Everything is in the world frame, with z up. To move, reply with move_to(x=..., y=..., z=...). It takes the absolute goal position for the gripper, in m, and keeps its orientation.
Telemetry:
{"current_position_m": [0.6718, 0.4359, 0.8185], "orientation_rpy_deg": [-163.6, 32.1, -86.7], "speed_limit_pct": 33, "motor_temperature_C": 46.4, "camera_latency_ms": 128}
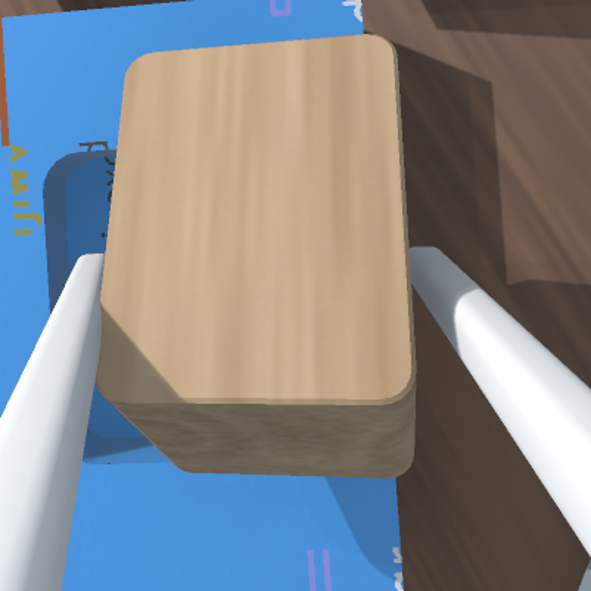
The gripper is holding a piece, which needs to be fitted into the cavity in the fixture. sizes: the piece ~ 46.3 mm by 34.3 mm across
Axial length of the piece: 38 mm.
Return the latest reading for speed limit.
33%
